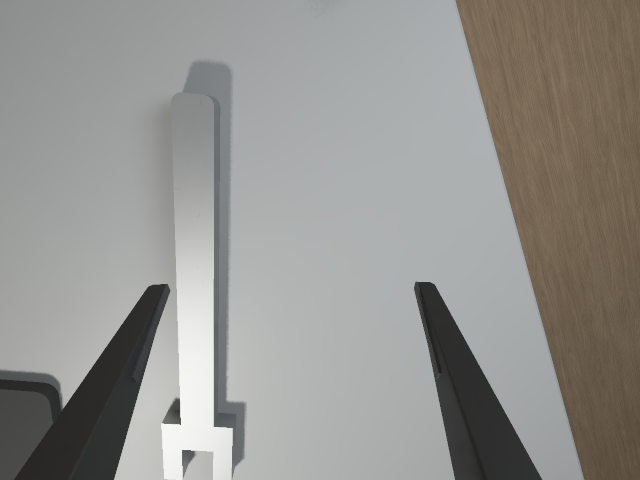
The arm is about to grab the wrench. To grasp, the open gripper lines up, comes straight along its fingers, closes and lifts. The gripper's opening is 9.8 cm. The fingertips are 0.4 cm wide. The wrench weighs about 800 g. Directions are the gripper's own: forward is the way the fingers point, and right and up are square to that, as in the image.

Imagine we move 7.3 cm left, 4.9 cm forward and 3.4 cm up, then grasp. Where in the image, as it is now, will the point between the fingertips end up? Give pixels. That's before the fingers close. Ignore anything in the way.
[123, 148]

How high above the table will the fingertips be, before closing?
6.5 cm

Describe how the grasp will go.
The fingers miss it, and close on air.

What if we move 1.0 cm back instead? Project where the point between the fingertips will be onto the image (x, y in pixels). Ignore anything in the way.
[291, 305]

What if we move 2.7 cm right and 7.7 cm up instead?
[381, 94]

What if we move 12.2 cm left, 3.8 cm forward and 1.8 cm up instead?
[15, 195]

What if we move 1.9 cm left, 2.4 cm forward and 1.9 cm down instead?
[258, 273]

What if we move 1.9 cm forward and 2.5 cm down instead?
[296, 288]

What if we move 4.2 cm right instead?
[397, 285]

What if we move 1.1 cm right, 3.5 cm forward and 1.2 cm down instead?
[318, 246]

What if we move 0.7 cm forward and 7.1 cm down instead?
[299, 360]
